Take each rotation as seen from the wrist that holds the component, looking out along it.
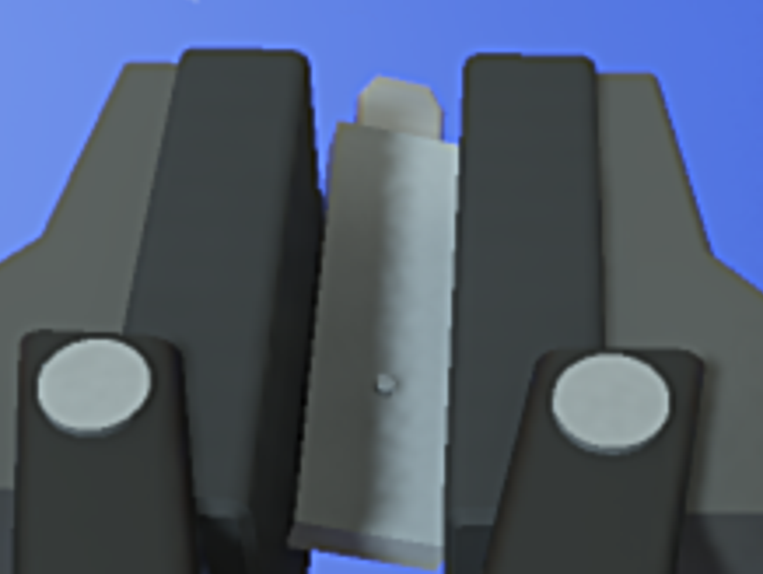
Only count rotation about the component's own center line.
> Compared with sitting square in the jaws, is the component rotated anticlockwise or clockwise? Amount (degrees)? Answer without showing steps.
16 deg clockwise
